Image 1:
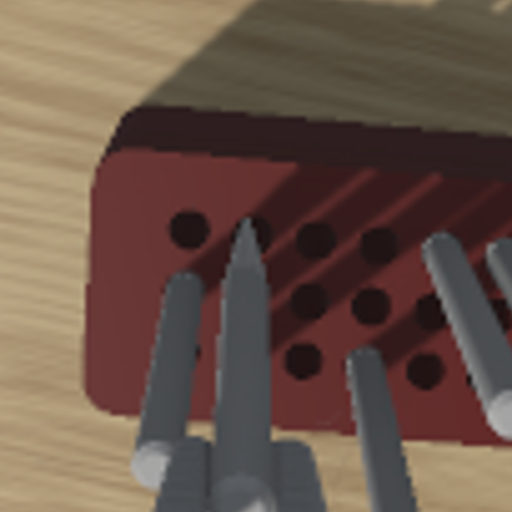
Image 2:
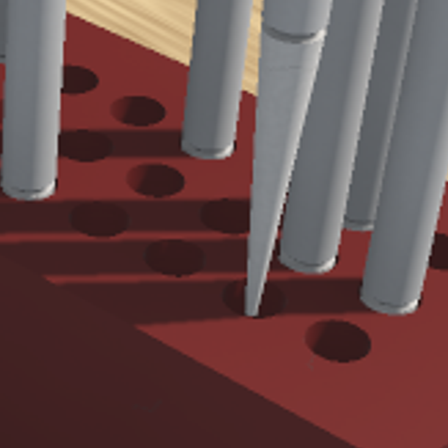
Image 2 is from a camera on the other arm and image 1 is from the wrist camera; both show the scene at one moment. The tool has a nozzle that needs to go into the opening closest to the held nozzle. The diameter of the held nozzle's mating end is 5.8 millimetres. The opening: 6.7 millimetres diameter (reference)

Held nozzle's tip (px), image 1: [246, 220]
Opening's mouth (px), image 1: [252, 235]
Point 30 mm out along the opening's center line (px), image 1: [252, 294]
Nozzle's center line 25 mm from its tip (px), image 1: [245, 267]
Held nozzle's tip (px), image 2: [251, 312]
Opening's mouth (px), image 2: [254, 297]
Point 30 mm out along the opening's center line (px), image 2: [292, 43]
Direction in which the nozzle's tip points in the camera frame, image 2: [-0.03, 0.78, 0.62]
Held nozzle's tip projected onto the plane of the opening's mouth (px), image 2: [250, 313]
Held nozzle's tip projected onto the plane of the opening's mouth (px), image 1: [246, 220]

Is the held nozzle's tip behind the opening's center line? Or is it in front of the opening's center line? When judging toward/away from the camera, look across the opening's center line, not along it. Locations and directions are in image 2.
In front

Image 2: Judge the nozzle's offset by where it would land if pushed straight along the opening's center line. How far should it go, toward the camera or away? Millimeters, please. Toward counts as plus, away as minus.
-2.6 mm

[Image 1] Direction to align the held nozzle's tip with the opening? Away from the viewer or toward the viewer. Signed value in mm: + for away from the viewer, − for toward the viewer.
2.4

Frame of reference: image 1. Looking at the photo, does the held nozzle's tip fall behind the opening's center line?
No
